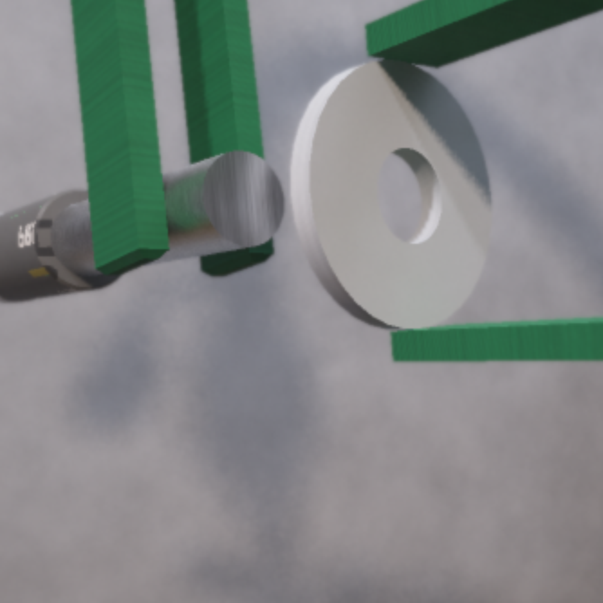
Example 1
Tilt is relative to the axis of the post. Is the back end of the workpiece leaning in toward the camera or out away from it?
away
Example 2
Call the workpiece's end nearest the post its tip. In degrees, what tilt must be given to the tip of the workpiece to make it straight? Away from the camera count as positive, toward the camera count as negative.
+4°
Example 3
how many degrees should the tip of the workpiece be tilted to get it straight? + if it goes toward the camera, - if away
-4°
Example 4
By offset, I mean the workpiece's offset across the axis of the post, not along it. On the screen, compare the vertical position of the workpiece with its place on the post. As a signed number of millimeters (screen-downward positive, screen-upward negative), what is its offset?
+5 mm
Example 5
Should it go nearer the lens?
Yes
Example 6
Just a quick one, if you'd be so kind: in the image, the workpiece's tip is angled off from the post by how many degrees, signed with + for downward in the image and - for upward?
-2°
